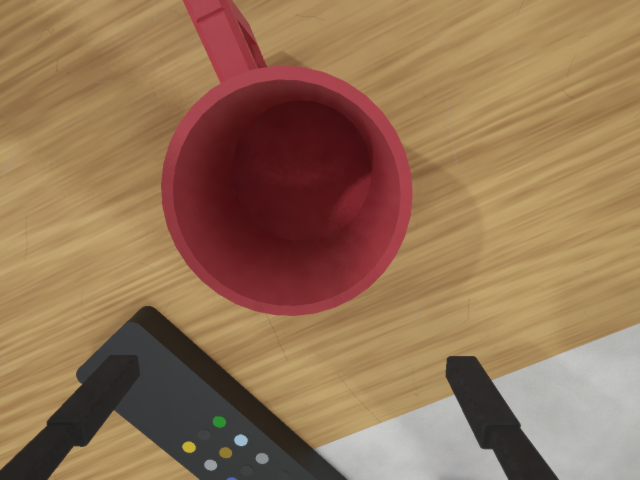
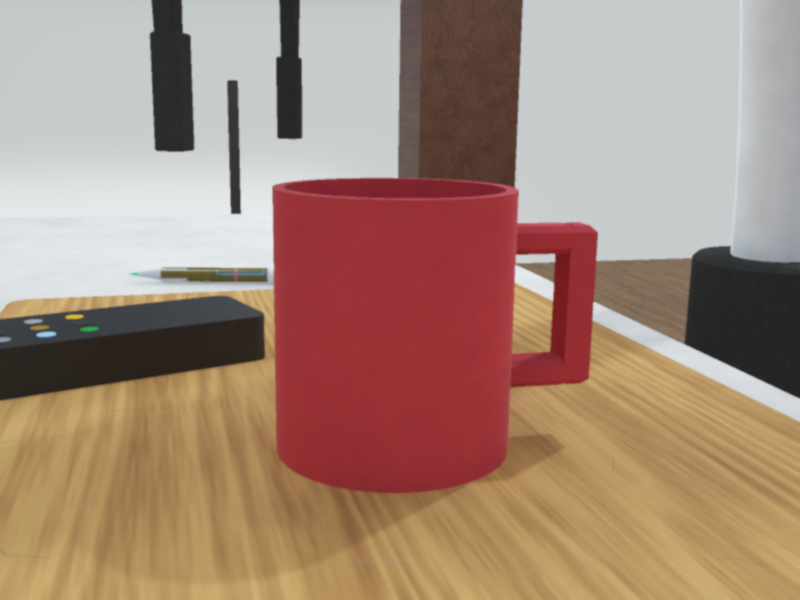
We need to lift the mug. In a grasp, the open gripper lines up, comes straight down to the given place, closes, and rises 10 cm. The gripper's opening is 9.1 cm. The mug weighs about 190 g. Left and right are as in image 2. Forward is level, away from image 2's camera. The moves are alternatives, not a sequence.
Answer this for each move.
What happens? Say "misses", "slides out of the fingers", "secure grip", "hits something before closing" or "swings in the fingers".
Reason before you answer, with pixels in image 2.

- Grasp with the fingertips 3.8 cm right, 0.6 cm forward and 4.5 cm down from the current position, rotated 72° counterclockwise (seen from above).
Open fingertips: [252, 272] and [495, 302]
Their height above the table: 4.9 cm
Way in: a finger hits the mug at [513, 194].
Answer: hits something before closing

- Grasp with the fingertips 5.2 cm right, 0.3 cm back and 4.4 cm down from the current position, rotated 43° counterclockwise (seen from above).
Open fingertips: [338, 265] and [504, 316]
Their height above the table: 5.1 cm
Way in: clear.
The fingers overlap it by 3.2 cm from their tips.
Width at the pads: 7.2 cm
Once gripped, the pads press on it head-on.
Weight: about 190 g
Center of mass: [412, 337], 0.2 cm horizontally from the middle of where it's gripped
The pads can hold that.
Answer: secure grip

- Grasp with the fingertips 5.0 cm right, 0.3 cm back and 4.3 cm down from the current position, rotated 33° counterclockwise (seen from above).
Open fingertips: [352, 262] and [471, 318]
Their height above the table: 5.1 cm
Way in: clear.
The fingers overlap it by 3.1 cm from their tips.
Width at the pads: 7.3 cm
Once gripped, the pads press on it about 10° from head-on.
Weight: about 190 g
Center of mass: [412, 337], 0.3 cm horizontally from the middle of where it's gripped
The pads can hold that.
Answer: secure grip

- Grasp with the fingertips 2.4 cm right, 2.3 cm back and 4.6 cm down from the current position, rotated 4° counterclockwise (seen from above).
Open fingertips: [277, 347] and [340, 277]
Their height above the table: 4.9 cm
Way in: a finger hits the mug at [349, 179].
Answer: hits something before closing

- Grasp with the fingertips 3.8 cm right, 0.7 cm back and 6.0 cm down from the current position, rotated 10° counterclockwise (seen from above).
Open fingertips: [369, 307] and [360, 384]
Their height above the table: 3.5 cm
Way in: clear.
The fingers overlap it by 4.8 cm from their tips.
Width at the pads: 7.1 cm
Once gripped, the pads press on it about 10° from head-on.
Weight: about 190 g
Center of mass: [412, 337], 1.5 cm horizontally from the middle of where it's gripped
The pads can hold that.
Answer: secure grip

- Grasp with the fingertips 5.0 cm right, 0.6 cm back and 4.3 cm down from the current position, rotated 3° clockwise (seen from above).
Open fingertips: [366, 319] and [429, 261]
Their height above the table: 5.2 cm
Way in: clear.
The fingers overlap it by 3.1 cm from their tips.
Width at the pads: 7.3 cm
Once gripped, the pads press on it head-on.
Weight: about 190 g
Center of mass: [412, 337], 0.4 cm horizontally from the middle of where it's gripped
The pads can hold that.
Answer: secure grip
